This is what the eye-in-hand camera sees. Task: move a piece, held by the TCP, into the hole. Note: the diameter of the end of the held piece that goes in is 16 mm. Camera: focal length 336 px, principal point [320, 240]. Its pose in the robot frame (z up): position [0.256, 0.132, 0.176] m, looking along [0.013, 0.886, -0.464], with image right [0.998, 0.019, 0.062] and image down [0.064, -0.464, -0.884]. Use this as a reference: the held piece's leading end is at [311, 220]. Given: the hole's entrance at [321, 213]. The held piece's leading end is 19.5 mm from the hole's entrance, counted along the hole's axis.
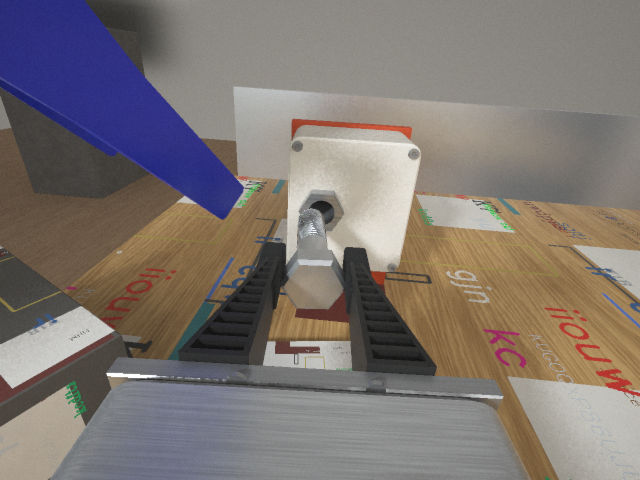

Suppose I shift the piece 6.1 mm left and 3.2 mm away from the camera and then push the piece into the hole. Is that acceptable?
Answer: No. That move goes the wrong way. Swing the piece's back end 3.2 deg left, pivoting on its tip. Shift the piece 6.1 mm right and 3.2 mm away from the camera. Then slide it straight in.

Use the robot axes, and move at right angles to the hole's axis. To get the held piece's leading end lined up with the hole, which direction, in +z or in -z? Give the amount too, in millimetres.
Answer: -z, 3.2 mm

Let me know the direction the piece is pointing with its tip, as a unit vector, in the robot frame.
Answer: [-0.06, 1.00, 0.00]

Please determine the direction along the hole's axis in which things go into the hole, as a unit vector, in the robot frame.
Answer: [0.00, 1.00, 0.00]

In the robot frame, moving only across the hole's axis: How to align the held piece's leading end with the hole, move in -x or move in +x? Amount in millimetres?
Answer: +x, 6.0 mm

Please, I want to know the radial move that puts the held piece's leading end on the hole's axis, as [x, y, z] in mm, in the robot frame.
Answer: [6.0, 0.0, -3.2]
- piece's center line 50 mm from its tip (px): [312, 264]
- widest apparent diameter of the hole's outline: 27 px
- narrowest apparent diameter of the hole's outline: 24 px
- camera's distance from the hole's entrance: 22.0 cm
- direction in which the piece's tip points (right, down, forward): [-0.04, -0.46, 0.89]
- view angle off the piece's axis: 24.2 deg
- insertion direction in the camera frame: [0.02, -0.46, 0.89]
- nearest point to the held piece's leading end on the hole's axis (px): [321, 225]
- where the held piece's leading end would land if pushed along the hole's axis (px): [312, 207]
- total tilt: 3.3 deg
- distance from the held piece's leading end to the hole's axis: 6.8 mm
